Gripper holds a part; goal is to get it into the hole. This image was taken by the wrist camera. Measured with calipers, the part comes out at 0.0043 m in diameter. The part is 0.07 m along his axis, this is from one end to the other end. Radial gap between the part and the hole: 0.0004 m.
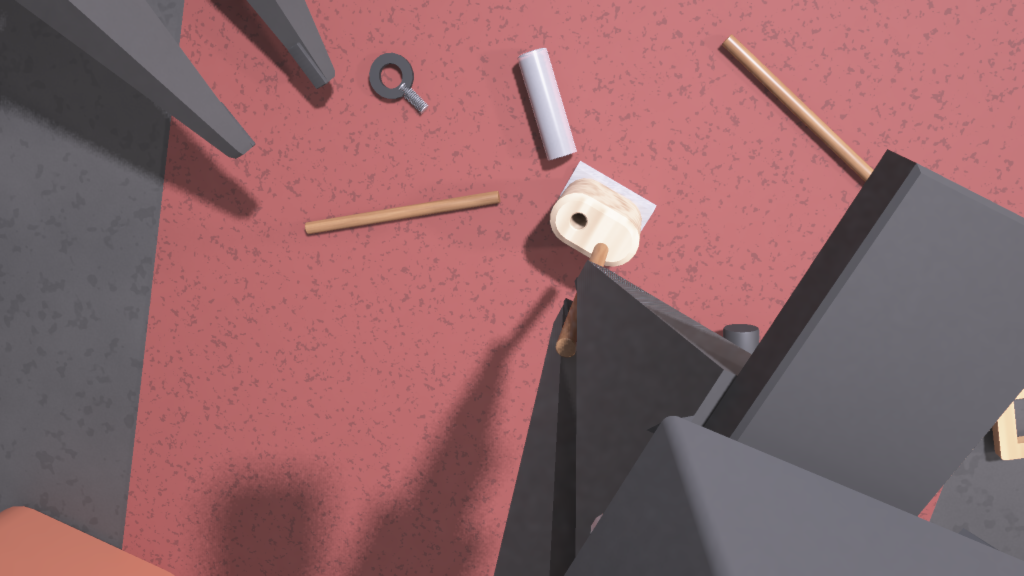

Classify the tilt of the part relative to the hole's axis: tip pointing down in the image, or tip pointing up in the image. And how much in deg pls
up, 2°

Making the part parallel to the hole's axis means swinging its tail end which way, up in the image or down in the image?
up

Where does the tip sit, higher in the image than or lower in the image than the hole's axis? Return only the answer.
lower

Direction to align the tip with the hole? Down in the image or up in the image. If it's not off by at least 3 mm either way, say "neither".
up

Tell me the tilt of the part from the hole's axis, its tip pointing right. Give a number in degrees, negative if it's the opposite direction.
1

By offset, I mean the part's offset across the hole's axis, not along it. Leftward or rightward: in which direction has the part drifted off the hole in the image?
Rightward

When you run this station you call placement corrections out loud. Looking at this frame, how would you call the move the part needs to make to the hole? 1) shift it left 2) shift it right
1

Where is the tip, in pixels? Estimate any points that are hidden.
[601, 249]

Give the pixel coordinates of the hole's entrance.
[578, 221]

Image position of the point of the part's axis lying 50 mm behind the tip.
[578, 312]

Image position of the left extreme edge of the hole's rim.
[569, 221]

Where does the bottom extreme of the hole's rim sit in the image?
[578, 229]

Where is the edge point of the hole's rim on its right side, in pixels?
[586, 221]

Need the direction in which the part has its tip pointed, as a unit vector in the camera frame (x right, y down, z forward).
[0.20, -0.33, 0.92]

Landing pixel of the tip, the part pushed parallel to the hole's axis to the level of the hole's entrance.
[604, 239]

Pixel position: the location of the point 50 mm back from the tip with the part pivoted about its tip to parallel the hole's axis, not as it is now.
[583, 305]
